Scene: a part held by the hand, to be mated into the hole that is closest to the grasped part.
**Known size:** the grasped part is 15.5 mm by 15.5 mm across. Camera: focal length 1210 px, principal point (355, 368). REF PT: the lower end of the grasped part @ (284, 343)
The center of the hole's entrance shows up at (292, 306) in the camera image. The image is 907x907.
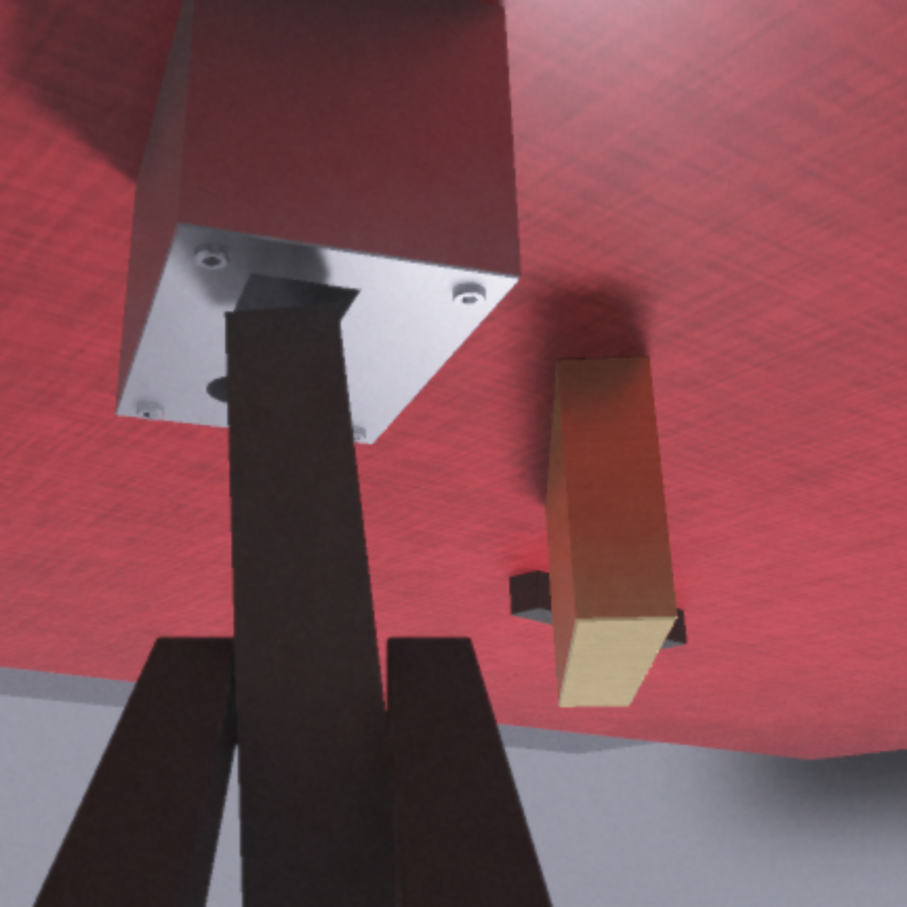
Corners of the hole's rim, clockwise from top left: (250, 273), (361, 289), (330, 337), (227, 322)
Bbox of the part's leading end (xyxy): [224, 301, 340, 383]
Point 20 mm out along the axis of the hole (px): (289, 437)
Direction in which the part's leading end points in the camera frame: [-0.09, -0.75, 0.66]

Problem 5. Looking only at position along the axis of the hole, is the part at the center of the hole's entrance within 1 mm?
No
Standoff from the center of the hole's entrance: 6.0 mm
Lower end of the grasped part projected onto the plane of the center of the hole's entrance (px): (285, 306)

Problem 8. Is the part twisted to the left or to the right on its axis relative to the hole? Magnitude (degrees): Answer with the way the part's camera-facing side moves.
17° left

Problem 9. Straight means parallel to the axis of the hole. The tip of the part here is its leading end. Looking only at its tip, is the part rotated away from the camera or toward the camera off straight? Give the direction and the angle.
Away from the camera, 17°

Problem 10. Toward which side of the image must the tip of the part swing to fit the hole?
Right

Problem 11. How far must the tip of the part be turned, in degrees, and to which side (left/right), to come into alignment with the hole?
4 degrees, right

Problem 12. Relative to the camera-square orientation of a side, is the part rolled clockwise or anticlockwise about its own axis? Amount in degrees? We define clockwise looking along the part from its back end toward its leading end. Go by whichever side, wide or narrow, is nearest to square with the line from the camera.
0°
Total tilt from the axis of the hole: 18°
